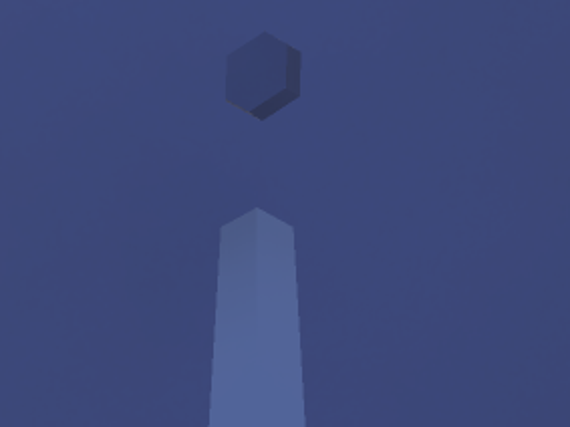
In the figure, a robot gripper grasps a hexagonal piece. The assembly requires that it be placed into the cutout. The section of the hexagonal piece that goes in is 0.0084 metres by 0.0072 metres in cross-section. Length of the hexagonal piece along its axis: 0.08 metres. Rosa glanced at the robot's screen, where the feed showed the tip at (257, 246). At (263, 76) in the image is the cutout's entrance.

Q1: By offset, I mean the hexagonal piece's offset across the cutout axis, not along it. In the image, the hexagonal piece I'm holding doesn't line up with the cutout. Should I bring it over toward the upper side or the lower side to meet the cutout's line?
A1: upper
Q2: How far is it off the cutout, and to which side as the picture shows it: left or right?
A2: 4.7 mm to the left
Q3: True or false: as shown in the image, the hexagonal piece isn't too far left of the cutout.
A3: False
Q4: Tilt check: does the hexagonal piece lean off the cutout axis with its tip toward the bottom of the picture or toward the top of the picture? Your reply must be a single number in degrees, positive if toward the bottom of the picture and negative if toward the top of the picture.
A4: -1
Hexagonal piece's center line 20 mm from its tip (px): (257, 328)
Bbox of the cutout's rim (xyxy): [225, 34, 301, 118]
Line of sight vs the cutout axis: 25°
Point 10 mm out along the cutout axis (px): (298, 98)
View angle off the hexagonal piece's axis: 21°
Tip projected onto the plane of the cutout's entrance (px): (222, 215)
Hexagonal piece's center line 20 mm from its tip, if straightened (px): (335, 317)
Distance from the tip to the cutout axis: 15.5 mm
